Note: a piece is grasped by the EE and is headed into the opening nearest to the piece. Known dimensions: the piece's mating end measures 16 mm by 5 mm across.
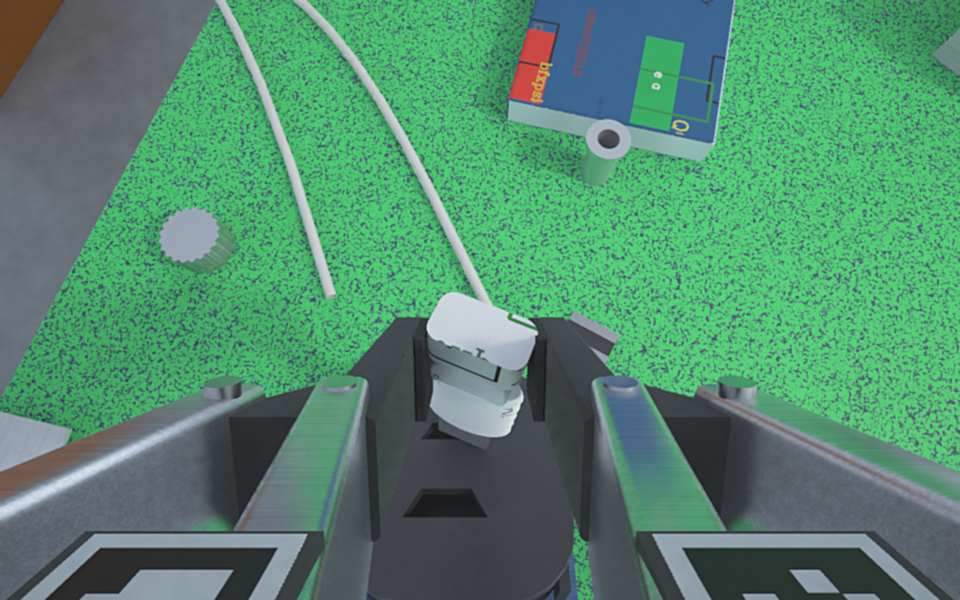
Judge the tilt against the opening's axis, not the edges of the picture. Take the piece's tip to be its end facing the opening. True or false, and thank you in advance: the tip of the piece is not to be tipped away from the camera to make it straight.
True
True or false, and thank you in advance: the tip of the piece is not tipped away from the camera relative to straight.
False
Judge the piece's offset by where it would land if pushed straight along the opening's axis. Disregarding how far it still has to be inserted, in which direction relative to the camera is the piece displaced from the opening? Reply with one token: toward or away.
toward
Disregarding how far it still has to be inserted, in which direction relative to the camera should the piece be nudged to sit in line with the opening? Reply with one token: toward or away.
away
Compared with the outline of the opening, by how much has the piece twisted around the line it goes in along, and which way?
Clockwise, 22°.
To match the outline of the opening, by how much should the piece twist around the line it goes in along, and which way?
Anticlockwise, 22°.
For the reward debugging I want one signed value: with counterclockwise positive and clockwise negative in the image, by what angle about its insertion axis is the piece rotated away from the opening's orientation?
-22°
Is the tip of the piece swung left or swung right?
It's swung left.
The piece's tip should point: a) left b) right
b
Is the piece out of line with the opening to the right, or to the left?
right
